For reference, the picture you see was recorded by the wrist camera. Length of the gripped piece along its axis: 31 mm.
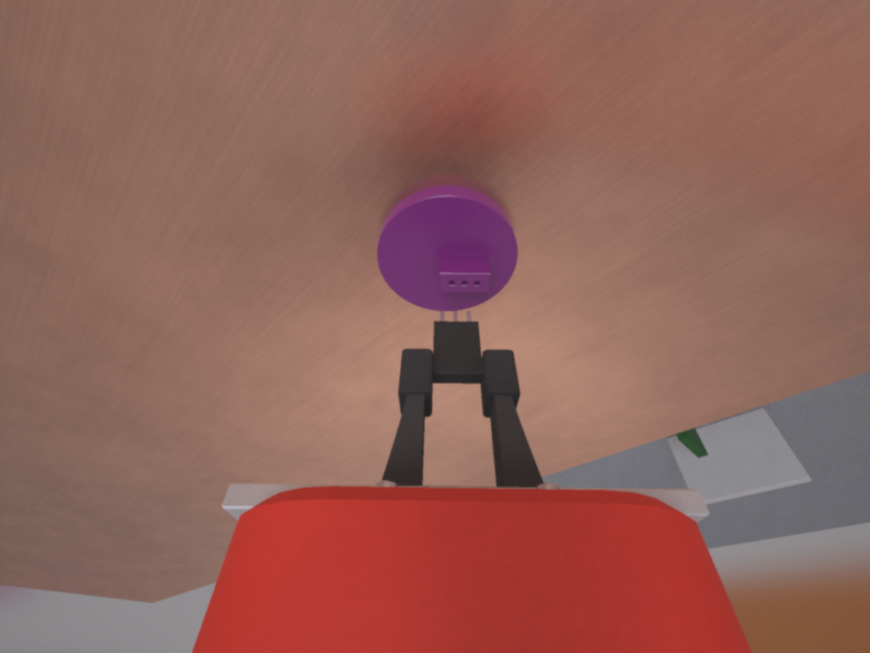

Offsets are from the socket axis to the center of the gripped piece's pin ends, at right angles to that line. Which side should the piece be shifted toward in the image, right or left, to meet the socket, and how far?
Right, 4.1 mm
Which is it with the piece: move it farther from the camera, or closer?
Move it closer to the camera, 2.6 mm.
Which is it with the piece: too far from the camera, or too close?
Too far from the camera, 2.6 mm.
